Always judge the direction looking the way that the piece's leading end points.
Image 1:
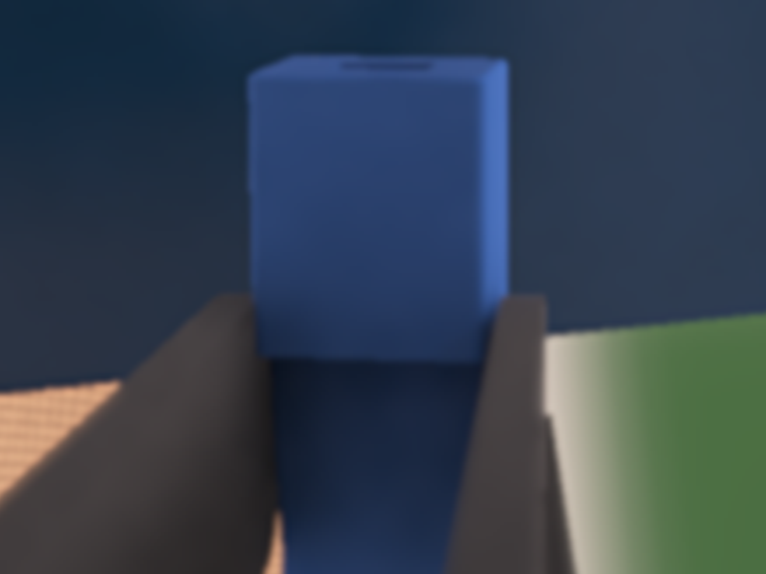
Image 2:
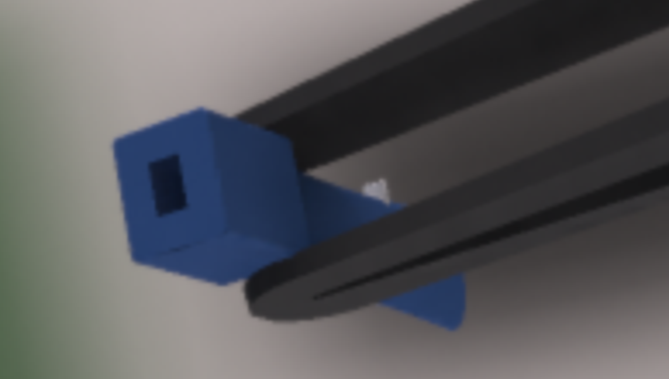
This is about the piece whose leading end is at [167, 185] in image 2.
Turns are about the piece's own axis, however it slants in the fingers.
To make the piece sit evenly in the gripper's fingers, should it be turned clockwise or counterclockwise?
Clockwise

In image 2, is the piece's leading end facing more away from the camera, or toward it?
Toward
